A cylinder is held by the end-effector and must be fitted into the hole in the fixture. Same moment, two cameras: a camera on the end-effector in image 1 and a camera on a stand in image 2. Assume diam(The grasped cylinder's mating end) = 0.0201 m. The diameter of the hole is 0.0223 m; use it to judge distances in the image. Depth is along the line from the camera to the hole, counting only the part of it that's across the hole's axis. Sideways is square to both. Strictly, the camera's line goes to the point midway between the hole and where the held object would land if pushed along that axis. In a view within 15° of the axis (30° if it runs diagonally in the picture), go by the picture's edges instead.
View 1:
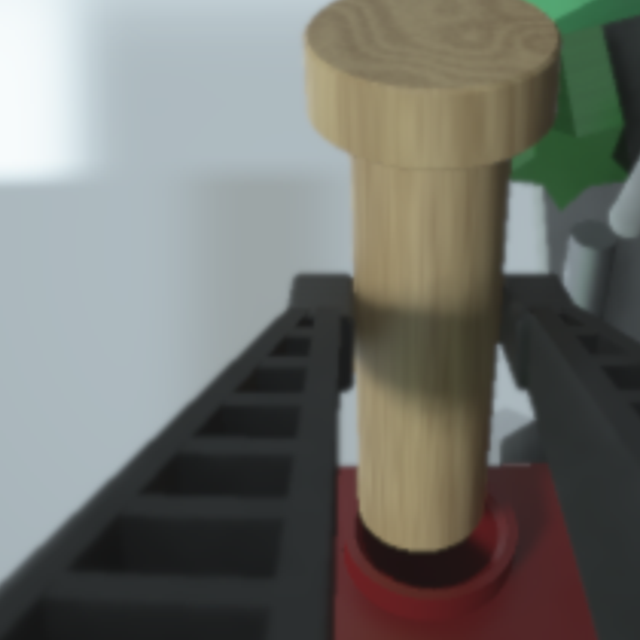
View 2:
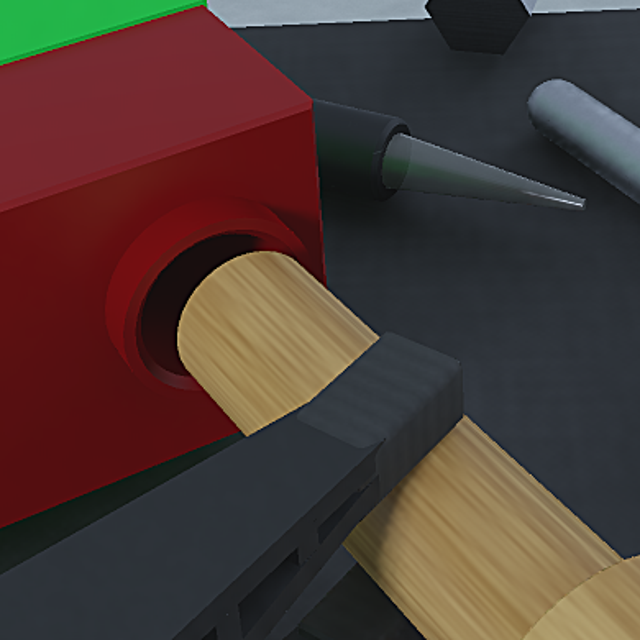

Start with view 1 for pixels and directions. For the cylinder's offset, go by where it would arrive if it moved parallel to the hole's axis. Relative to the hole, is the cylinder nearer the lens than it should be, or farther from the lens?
Farther
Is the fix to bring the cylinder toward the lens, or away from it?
Toward the lens, 0.8 mm.
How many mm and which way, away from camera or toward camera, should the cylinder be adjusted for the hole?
0.8 mm toward the camera.
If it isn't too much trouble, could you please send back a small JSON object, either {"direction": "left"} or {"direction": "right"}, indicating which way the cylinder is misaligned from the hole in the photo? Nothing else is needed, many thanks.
{"direction": "left"}
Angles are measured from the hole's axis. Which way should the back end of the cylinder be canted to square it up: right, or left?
It should be canted right.
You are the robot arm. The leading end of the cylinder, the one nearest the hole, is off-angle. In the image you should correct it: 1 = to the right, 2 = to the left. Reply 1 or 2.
2
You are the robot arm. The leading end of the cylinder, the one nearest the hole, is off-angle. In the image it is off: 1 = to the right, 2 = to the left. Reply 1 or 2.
1
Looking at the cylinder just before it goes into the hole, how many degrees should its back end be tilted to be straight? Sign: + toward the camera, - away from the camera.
+2°
